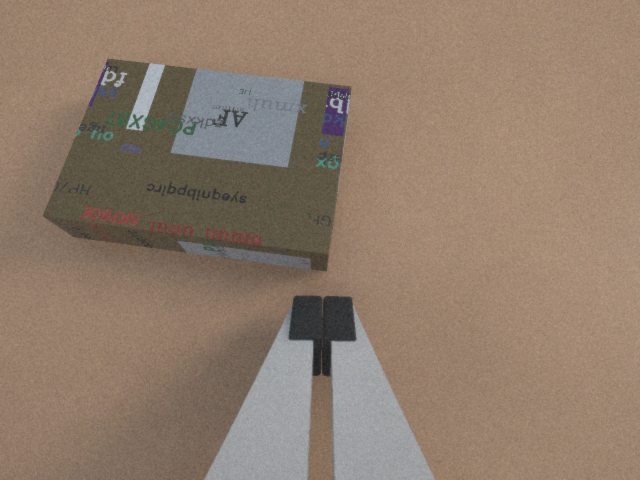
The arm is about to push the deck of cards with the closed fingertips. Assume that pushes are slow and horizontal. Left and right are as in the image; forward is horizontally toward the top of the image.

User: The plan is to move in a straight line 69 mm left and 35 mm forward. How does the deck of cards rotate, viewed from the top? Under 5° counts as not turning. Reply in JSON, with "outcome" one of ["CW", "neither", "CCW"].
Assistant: {"outcome": "CW"}
